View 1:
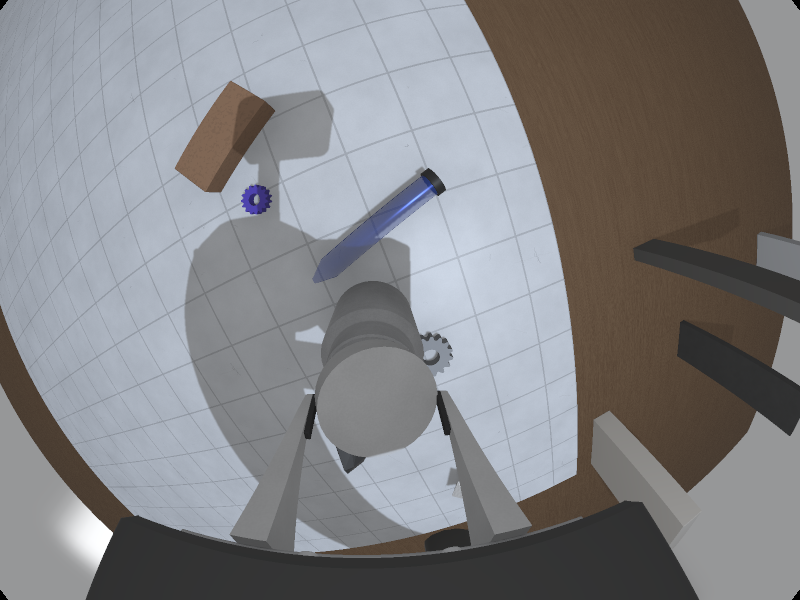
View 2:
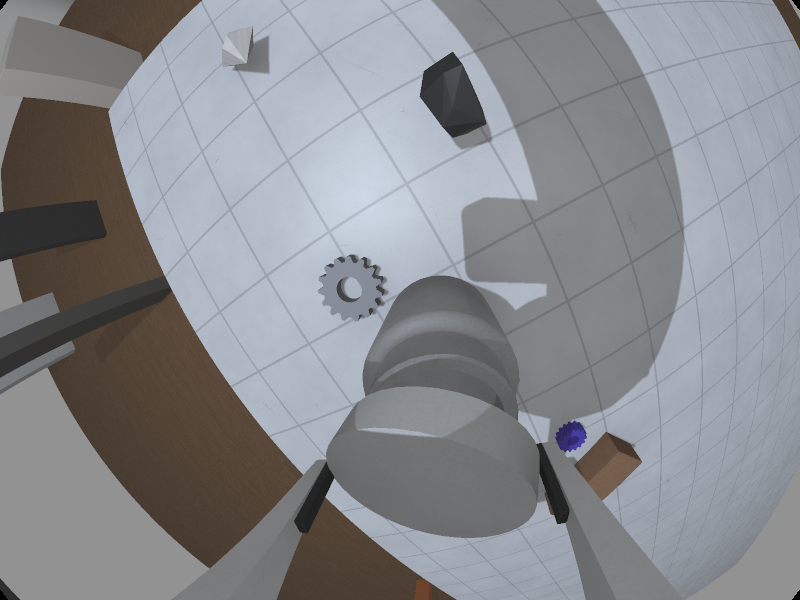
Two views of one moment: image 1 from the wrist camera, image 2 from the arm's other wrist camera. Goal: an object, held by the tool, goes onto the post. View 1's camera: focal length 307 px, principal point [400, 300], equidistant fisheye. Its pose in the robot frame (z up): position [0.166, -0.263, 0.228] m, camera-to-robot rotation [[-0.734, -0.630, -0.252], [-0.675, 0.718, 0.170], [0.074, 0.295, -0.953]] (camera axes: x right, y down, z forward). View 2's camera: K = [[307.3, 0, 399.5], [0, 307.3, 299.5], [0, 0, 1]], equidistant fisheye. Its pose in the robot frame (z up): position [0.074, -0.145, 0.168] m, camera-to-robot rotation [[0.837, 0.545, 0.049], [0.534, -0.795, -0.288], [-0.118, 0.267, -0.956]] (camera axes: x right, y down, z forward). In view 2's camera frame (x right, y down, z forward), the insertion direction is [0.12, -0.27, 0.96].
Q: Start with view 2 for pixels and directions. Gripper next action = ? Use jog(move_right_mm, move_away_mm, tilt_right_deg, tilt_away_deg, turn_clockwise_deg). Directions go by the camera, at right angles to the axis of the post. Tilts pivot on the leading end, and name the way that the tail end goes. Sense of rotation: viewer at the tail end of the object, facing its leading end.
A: jog(0.5, -0.2, 14, -11, 0)
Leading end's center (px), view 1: [372, 394]
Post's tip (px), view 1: [372, 378]
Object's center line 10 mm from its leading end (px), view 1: [378, 403]
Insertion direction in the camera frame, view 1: [-0.07, -0.29, 0.95]
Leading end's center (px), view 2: [438, 458]
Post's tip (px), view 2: [440, 425]
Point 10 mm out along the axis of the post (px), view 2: [440, 446]
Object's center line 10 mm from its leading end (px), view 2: [428, 487]
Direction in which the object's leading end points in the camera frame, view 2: [0.34, -0.44, 0.83]
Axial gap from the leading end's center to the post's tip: 1.50 cm
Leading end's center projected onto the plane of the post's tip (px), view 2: [439, 426]
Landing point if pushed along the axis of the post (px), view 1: [372, 378]
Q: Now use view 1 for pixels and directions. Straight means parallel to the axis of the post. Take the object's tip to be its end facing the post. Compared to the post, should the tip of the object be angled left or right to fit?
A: Right.
